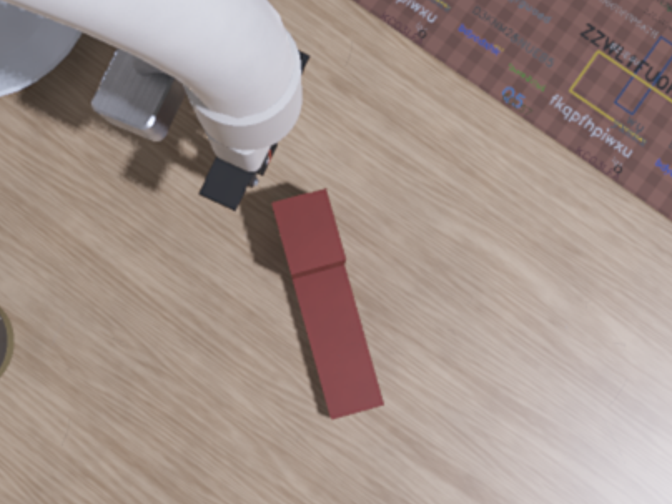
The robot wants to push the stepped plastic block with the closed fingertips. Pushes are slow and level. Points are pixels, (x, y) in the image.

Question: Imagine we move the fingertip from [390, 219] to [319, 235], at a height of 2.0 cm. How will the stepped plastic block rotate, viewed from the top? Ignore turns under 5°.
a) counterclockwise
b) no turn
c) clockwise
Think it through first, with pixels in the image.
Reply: In the image, it goes mostly left.
The center of mass is at [320, 278].
The push's line passes above the center of mass.
Pushing left, above the center of mass, turns it counterclockwise.
Answer: a
